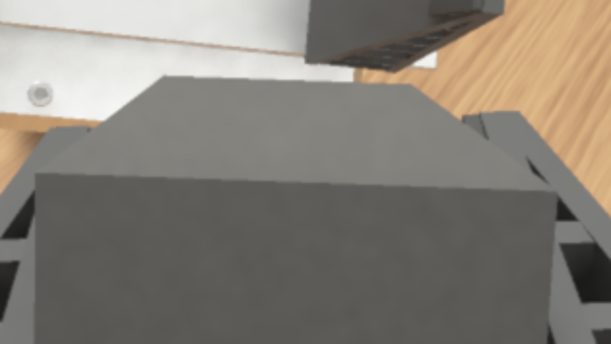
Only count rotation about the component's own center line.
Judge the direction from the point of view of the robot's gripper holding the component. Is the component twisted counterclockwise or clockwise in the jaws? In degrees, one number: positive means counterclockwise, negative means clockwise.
-4
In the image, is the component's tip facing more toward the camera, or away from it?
away
